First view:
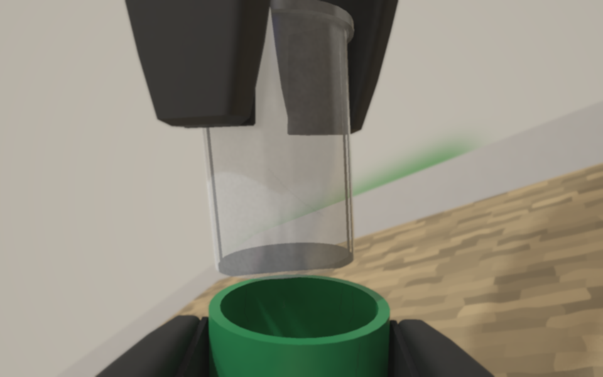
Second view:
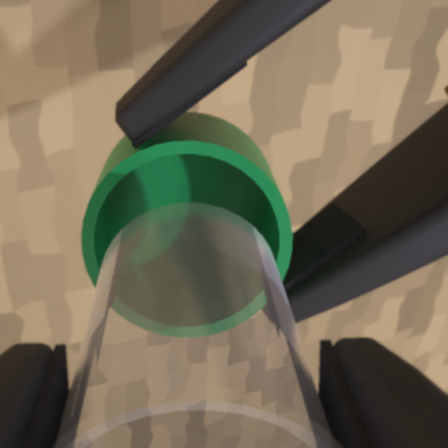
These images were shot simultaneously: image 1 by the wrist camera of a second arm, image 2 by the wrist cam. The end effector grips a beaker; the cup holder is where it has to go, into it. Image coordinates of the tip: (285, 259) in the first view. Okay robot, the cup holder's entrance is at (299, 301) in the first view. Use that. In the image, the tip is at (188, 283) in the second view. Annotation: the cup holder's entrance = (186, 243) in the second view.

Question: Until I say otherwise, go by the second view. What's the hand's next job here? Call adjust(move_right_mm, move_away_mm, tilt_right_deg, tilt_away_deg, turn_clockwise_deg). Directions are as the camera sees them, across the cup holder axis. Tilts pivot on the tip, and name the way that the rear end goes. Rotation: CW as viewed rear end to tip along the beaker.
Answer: adjust(-0.3, -3.6, -1, -5, 0)
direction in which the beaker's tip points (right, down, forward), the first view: [0.07, 1.00, 0.06]
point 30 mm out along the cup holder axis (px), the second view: (187, 330)
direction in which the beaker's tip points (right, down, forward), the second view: [0.00, -0.33, 0.94]
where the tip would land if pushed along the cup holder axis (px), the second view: (188, 261)
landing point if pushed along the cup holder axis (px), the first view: (285, 298)

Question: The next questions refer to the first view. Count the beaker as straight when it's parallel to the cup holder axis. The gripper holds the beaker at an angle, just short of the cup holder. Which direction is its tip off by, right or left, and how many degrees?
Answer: Right, 5 degrees

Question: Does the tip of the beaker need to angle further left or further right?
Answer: Further left
